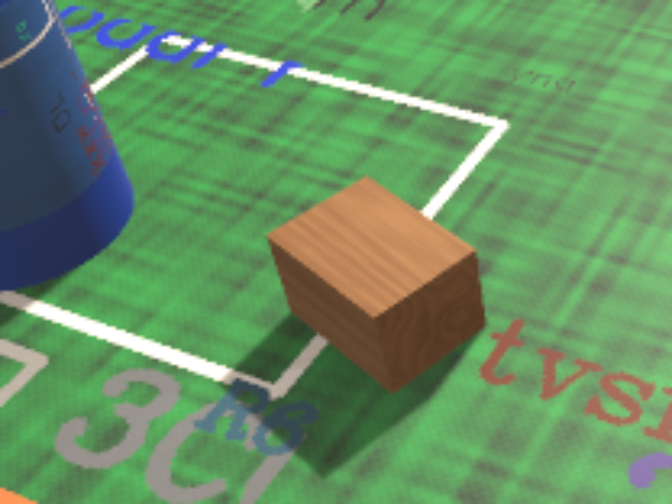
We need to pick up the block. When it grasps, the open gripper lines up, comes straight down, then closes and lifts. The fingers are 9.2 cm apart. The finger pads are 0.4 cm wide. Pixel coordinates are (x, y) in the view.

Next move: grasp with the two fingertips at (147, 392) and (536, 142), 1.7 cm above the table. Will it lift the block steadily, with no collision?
Yes
